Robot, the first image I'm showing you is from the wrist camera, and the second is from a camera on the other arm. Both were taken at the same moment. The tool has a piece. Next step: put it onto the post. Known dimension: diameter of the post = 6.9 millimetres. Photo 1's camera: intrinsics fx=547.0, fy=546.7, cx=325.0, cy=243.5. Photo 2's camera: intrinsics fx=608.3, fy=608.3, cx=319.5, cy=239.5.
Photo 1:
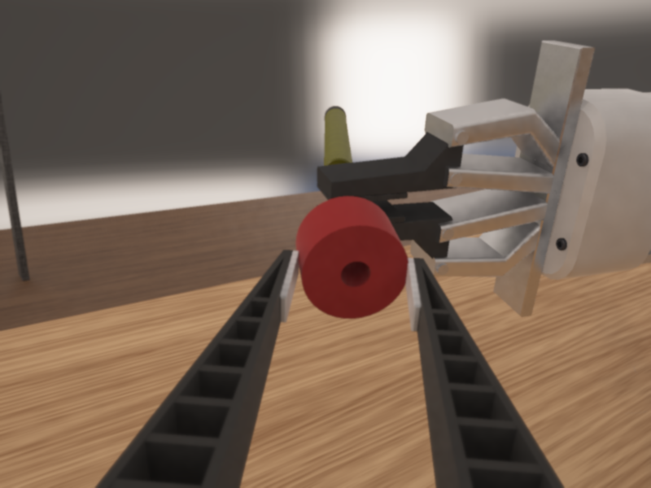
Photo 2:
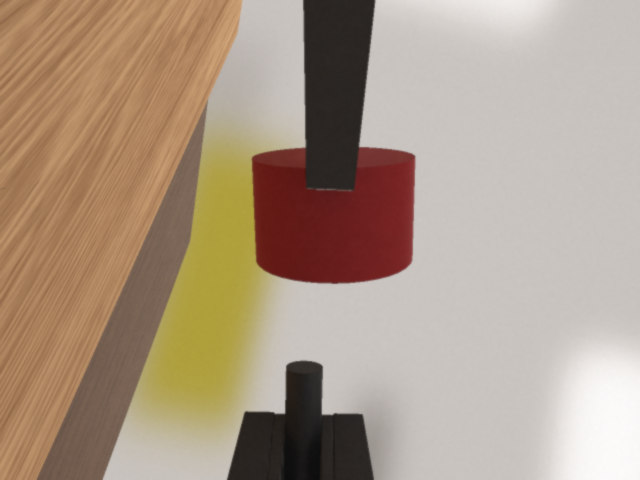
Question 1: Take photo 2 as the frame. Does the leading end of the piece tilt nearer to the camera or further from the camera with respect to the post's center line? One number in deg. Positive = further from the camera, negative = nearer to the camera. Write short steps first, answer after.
If it were straight, the piece would be seen about 81° from end-on
It's seen about 73° from end-on
Its rear end leans 81 - 73 = 8° nearer to the camera, so its leading end points further from the camera
Answer: +8
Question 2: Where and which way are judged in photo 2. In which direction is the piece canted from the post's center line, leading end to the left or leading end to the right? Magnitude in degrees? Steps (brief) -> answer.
Leading end at [334, 258]
10 mm back along its center line: [333, 204]
If it were straight, that would be at [335, 203]
The difference has a component of 2.0 px to the left
At about 5.59 px/mm, that's 2.0 / 5.59 = 0.4 mm
Its rear end leans asin(0.4 / 10) = 2° that way, so its leading end points to the right
Answer: Right, 2 degrees
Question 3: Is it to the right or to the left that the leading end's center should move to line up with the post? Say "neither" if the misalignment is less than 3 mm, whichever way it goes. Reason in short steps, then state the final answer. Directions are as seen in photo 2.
Leading end at [334, 258], post at [304, 366]
Gap along the axis ≈ 20.6 mm
Pushed straight on, it lands at [330, 367]
Its miss has a component of 26.5 px to the right
Scale that way ≈ 5.36 px/mm
Offset = 26.5 / 5.36 = 4.9 mm
Answer: Left
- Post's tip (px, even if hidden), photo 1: [342, 227]
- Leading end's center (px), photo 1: [344, 240]
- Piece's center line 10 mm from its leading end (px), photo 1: [350, 258]
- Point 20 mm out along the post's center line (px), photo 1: [343, 255]
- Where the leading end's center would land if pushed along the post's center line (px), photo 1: [342, 213]
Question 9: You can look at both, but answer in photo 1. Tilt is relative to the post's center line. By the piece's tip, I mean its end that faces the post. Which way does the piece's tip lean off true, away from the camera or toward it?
Toward
